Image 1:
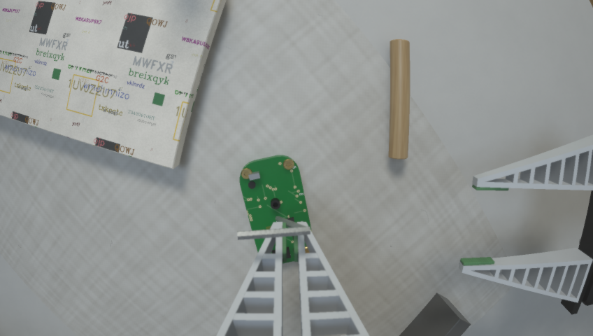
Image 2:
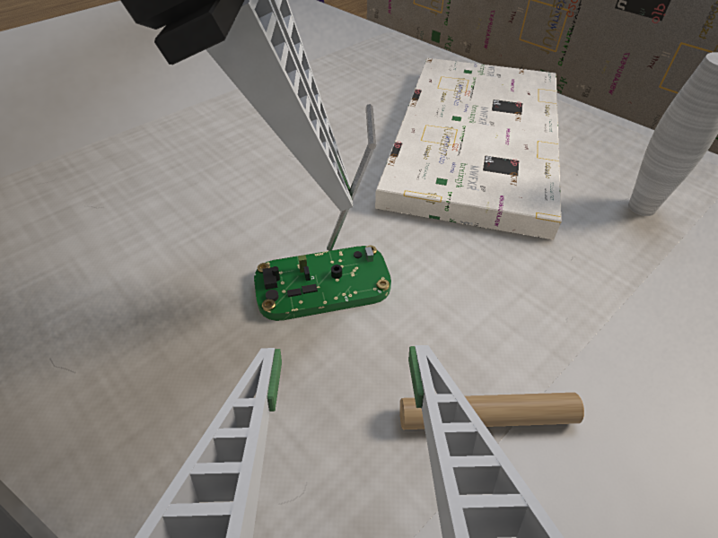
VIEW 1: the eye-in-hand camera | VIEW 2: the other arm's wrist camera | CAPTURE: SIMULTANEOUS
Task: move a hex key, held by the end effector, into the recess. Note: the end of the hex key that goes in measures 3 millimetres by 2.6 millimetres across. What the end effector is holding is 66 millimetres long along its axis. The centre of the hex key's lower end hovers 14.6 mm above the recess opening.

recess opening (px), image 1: (275, 204)
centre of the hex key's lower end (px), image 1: (277, 218)
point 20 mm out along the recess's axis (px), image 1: (277, 216)
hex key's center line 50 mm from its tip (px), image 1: (296, 226)
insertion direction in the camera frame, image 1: [-0.11, -0.20, 0.97]
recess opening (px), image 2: (336, 268)
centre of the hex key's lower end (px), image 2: (329, 248)
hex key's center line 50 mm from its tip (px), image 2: (360, 172)
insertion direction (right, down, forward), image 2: [-0.01, 0.68, 0.73]
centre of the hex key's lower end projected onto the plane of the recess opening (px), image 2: (330, 269)
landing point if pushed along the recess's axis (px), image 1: (276, 209)
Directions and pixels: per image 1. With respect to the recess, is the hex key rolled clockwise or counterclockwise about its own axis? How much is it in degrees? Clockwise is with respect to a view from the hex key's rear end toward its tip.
Can't tell exactly from this view: probably between 20° clockwise and 24° counterclockwise. A closer look or another angle would help.
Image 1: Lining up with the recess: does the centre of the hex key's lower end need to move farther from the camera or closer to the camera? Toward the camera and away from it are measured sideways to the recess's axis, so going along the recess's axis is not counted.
closer
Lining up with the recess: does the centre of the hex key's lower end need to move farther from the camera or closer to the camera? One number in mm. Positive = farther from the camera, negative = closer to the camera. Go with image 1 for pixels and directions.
-3.1
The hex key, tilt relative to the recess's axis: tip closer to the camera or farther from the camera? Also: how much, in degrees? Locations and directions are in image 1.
farther, 16°
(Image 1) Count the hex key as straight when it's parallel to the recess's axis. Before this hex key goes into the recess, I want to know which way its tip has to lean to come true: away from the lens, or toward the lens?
Toward the lens
